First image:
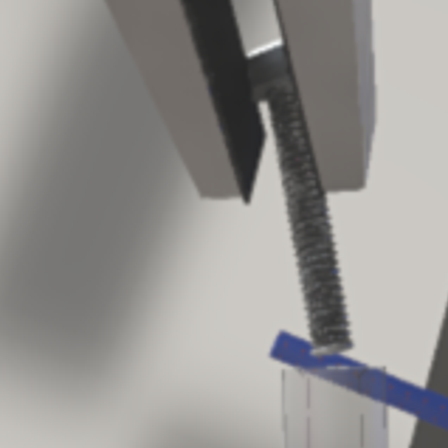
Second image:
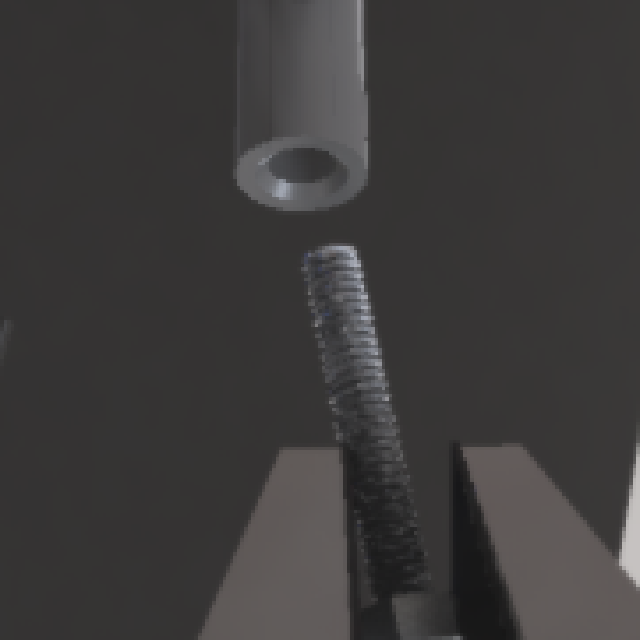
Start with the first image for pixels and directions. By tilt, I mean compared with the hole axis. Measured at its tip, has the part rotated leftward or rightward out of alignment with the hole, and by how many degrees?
Rightward, 9°

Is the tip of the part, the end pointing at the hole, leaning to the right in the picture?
Yes

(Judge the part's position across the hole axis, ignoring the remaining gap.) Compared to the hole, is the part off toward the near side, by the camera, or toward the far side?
Toward the far side, 12.3 mm.

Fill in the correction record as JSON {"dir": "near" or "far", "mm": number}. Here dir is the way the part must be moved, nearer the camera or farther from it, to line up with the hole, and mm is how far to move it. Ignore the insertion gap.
{"dir": "near", "mm": 12.3}

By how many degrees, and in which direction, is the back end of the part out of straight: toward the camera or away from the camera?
7°, away from the camera

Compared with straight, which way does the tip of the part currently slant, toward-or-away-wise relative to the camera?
Toward the camera
